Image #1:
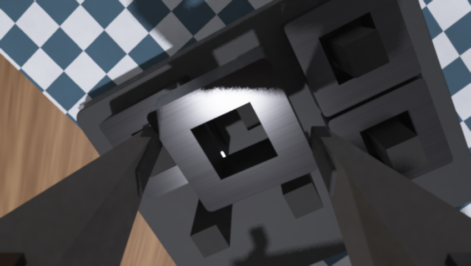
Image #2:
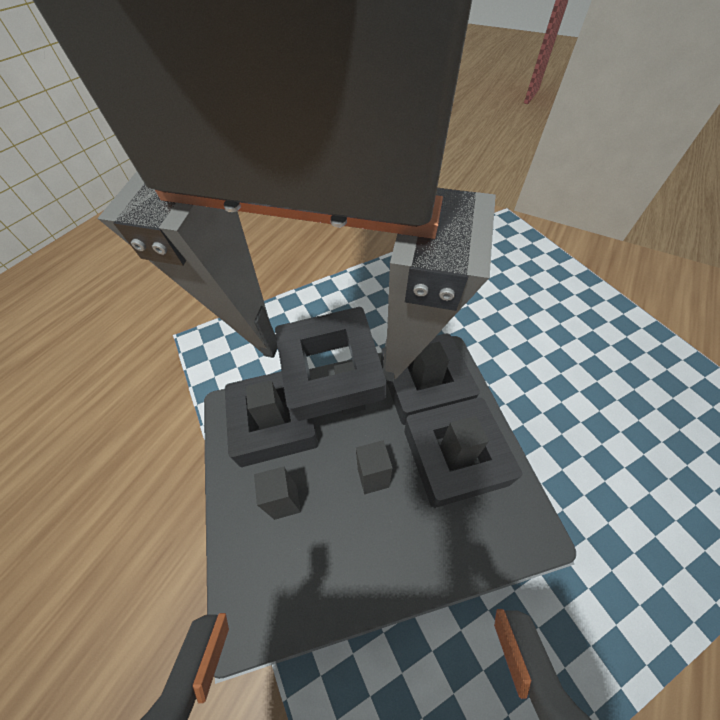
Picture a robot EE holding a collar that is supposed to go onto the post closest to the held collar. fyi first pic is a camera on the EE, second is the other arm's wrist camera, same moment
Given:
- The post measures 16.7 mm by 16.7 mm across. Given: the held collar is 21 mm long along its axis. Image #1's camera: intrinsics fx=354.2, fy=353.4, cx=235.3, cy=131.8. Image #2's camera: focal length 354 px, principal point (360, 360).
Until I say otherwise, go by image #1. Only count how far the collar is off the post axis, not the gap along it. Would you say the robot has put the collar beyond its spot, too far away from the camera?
Yes

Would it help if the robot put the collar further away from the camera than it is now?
No

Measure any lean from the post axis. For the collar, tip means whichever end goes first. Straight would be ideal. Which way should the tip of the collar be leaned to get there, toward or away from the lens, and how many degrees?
Away from the lens, 6°

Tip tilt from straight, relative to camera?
6° toward the camera.

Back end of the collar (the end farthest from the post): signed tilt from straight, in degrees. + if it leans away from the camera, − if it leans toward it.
6°

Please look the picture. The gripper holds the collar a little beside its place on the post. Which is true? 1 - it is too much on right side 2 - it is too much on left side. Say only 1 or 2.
2

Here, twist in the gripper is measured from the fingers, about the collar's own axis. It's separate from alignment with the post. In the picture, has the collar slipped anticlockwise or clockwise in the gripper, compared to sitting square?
anticlockwise
